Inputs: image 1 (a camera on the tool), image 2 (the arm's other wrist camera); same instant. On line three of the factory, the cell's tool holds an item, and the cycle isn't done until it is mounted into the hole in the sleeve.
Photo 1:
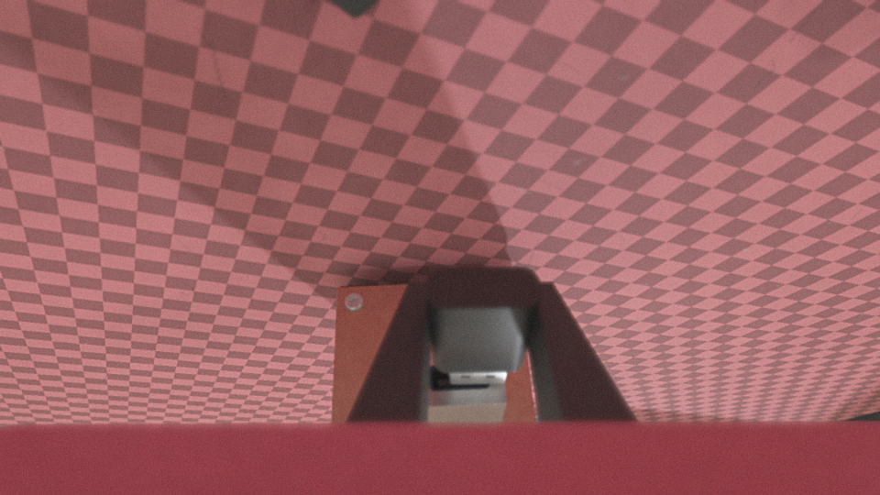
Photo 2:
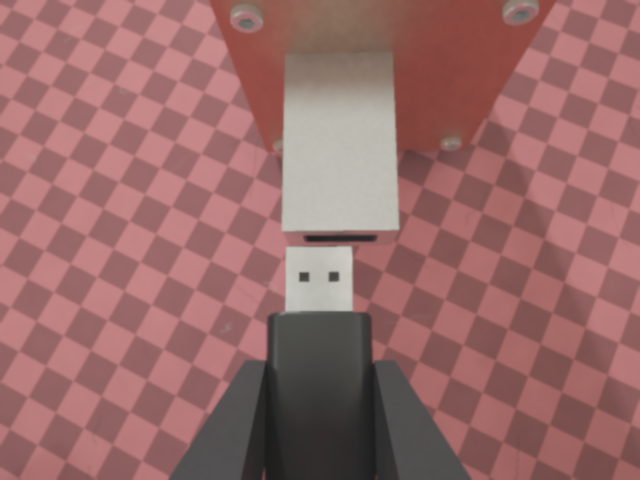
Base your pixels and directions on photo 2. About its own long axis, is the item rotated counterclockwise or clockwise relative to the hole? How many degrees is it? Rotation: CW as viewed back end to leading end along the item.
3 degrees clockwise
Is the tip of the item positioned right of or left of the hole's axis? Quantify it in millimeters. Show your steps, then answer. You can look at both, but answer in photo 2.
Leading end at [318, 248], hole at [340, 238]
Gap along the axis ≈ 1.8 mm
Pushed straight in, it lands at [318, 238]
Its miss has a component of 21.4 px left
Scale that way ≈ 5.39 px/mm
Offset = 21.4 / 5.39 = 4.0 mm
Answer: 4.0 mm left
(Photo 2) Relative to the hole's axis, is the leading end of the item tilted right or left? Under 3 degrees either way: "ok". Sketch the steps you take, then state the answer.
Leading end at [318, 248]
30 mm back along its center line: [320, 419]
If it were straight, that would be at [318, 419]
The difference has a component of 1.3 px right
At about 5.83 px/mm, that's 1.3 / 5.83 = 0.2 mm
Its back end leans asin(0.2 / 30) = 0° that way
Answer: ok
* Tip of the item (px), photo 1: [477, 374]
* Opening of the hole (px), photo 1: [459, 376]
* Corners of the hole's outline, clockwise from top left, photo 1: [431, 367], [485, 365], [487, 386], [432, 388]
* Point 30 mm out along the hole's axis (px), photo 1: [459, 327]
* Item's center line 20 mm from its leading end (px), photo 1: [479, 343]
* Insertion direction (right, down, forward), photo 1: [0.02, 0.49, 0.87]
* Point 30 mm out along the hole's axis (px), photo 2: [341, 408]
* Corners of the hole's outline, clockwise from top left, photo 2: [306, 235], [374, 235], [372, 241], [308, 241]
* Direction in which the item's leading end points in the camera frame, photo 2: [-0.01, -0.98, 0.22]
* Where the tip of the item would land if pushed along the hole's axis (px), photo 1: [476, 376]
